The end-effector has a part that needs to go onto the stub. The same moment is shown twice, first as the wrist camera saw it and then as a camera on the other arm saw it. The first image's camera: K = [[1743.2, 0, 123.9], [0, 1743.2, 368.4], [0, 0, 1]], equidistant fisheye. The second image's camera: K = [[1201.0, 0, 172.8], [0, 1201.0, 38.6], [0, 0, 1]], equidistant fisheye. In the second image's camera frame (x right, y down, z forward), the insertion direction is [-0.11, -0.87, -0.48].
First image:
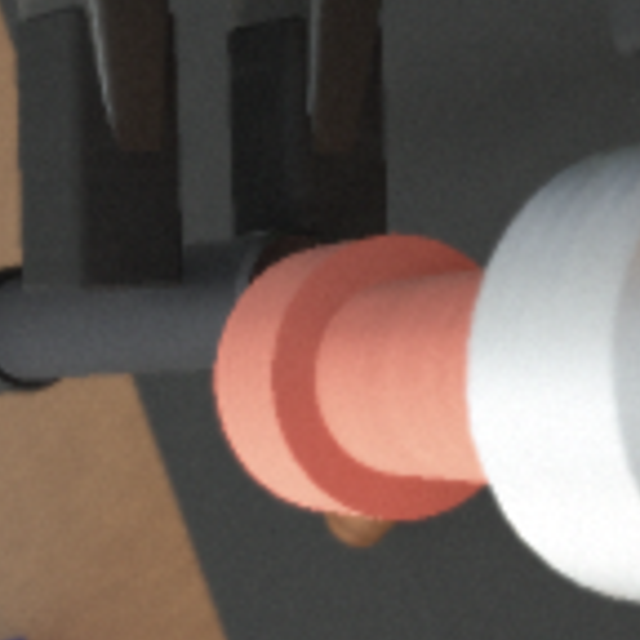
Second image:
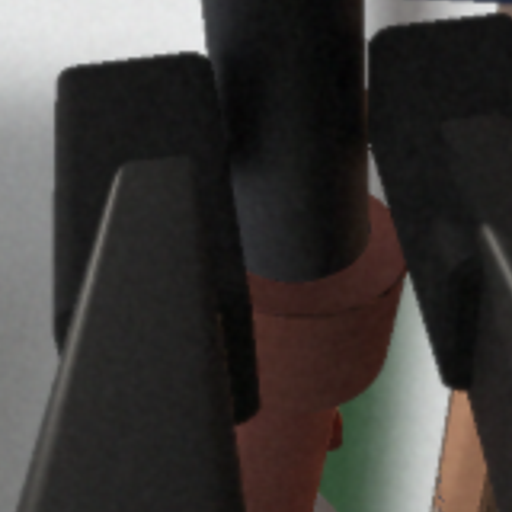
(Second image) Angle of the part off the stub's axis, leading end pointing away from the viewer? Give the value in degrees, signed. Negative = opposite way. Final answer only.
1
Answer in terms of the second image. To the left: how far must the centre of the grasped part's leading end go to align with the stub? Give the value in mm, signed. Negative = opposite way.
-0.7
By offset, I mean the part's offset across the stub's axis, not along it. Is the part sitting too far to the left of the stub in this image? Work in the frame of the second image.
Yes
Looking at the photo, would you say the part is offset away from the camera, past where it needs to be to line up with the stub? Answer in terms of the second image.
Yes
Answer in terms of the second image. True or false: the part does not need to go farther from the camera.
True
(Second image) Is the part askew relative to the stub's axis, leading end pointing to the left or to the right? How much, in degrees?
10° right
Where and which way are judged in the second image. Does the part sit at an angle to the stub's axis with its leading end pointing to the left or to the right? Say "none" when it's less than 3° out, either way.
Right
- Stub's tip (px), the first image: [299, 294]
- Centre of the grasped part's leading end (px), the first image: [338, 378]
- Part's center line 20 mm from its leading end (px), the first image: [463, 376]
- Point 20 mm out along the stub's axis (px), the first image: [456, 275]
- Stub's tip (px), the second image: [298, 241]
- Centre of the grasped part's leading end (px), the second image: [290, 233]
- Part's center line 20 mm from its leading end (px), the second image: [262, 401]
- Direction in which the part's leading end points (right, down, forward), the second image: [0.07, -0.87, -0.48]
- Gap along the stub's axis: 4.6 mm
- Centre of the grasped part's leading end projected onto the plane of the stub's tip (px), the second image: [287, 189]
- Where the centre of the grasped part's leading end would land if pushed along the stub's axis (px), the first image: [305, 379]
